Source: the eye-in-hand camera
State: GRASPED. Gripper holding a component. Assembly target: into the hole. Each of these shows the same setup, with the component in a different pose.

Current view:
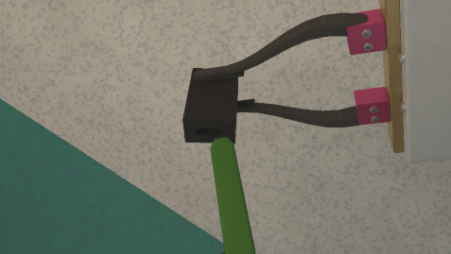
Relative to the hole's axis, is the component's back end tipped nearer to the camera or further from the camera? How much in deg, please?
2° nearer
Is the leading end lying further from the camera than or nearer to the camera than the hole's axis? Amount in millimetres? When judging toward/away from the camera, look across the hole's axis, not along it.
1 mm nearer
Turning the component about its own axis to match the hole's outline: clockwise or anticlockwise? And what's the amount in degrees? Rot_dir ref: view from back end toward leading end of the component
0°
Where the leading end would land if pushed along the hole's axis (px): (221, 132)

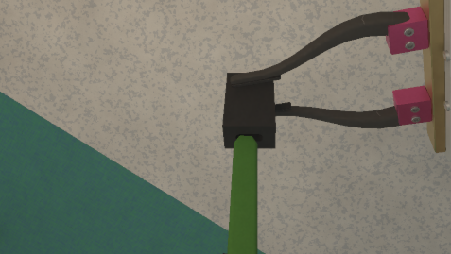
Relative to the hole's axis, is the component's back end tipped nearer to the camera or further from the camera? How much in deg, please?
0°
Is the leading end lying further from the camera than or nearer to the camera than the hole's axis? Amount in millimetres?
1 mm nearer
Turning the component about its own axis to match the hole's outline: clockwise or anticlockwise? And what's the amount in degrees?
3° anticlockwise
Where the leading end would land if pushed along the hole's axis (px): (245, 136)

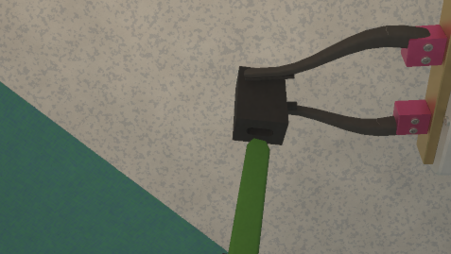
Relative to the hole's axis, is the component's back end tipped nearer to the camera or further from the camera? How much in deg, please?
3° nearer
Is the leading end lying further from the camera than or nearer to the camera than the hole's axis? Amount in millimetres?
2 mm further
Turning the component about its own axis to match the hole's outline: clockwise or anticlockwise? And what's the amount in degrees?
3° anticlockwise
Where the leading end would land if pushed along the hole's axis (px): (259, 134)

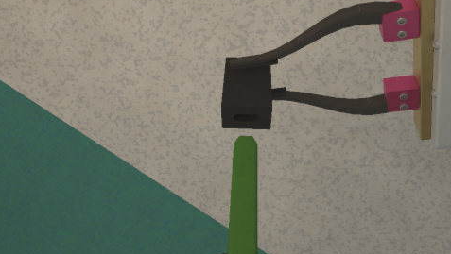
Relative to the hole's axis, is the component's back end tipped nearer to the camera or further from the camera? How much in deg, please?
0°
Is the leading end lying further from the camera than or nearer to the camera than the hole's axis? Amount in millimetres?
0 mm
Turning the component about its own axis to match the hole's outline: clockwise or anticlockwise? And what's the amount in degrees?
0°
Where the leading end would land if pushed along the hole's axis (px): (246, 117)

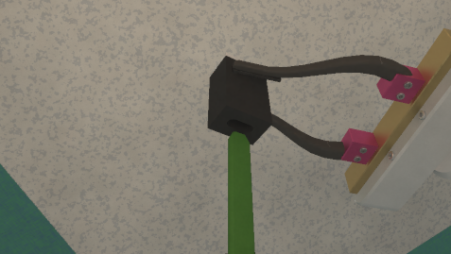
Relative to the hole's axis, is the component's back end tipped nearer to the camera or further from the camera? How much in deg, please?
6° further
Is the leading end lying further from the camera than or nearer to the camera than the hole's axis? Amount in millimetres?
5 mm further
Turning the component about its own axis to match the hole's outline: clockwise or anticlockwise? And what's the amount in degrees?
0°
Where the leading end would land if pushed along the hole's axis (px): (238, 133)

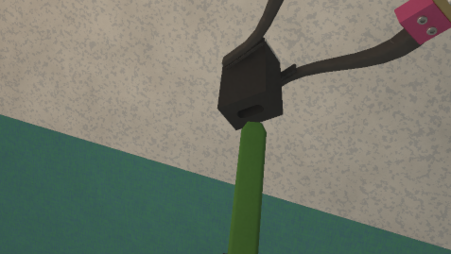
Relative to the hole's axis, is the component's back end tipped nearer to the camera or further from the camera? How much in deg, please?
18° further
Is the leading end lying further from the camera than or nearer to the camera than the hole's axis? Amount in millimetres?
1 mm further
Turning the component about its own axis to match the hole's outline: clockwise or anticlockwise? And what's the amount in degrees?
30° anticlockwise
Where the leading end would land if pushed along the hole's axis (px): (254, 113)

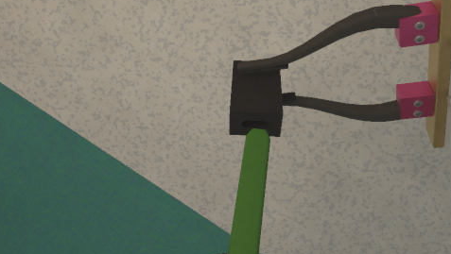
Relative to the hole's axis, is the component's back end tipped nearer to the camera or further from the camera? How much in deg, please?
8° further
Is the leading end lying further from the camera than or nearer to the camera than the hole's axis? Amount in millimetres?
3 mm nearer
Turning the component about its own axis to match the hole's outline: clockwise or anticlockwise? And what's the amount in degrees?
1° clockwise
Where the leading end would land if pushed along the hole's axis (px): (259, 120)

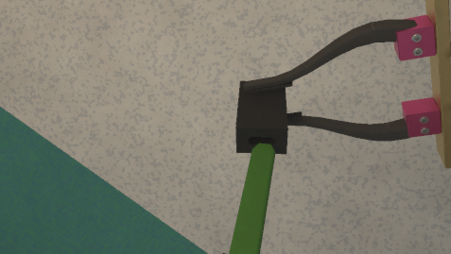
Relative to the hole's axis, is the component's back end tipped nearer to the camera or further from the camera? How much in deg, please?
1° further
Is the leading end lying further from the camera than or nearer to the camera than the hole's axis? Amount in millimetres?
0 mm
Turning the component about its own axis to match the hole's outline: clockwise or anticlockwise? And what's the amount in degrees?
3° clockwise
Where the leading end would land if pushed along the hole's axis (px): (264, 141)
